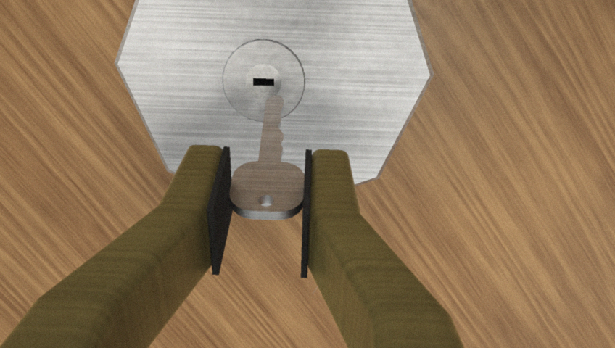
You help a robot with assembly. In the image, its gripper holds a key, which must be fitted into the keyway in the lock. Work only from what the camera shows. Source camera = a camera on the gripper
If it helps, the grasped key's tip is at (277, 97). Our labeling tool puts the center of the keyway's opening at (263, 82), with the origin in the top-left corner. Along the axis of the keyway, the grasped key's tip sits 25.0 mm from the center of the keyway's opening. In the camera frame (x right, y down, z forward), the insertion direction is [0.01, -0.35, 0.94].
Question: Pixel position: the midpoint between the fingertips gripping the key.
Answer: (268, 179)
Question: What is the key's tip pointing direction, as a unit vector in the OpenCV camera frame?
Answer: [0.02, -0.67, 0.74]
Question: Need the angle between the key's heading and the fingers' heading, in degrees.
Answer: 8
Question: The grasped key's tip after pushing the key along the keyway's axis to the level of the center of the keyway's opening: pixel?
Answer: (281, 82)
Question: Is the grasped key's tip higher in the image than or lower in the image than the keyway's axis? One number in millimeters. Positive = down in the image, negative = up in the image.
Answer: 0.1
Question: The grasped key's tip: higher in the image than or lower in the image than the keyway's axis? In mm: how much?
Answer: 0.1 mm lower
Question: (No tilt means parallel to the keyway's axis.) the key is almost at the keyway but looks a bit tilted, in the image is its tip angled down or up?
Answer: its tip is angled up.
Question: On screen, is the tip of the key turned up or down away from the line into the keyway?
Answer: up
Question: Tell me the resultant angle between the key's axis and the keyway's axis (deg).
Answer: 22
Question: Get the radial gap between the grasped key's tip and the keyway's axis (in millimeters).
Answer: 6.4
